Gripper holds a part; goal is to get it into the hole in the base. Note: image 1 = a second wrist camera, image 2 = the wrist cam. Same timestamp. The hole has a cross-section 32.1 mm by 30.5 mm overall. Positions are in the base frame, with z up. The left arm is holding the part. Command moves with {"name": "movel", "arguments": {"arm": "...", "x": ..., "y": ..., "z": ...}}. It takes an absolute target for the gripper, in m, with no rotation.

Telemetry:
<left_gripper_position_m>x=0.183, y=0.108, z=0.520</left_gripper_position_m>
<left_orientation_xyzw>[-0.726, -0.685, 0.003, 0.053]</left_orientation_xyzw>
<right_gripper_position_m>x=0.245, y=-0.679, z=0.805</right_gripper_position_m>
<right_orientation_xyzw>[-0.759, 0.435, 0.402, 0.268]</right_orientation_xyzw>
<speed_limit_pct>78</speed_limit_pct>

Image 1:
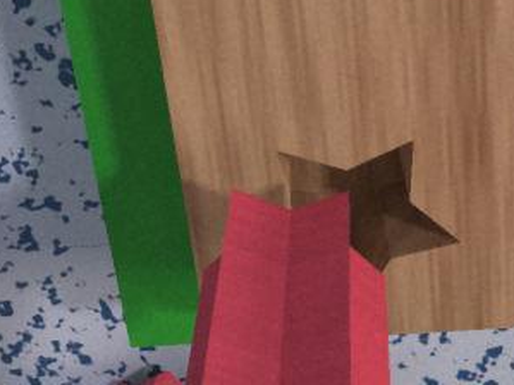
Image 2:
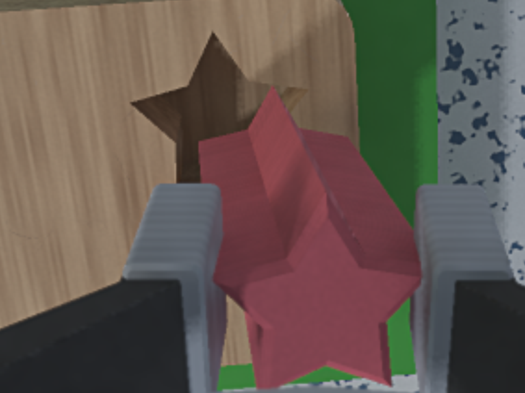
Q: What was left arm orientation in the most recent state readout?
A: [-0.726, -0.685, 0.003, 0.053]
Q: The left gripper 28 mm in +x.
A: {"name": "movel", "arguments": {"arm": "left", "x": 0.211, "y": 0.108, "z": 0.520}}
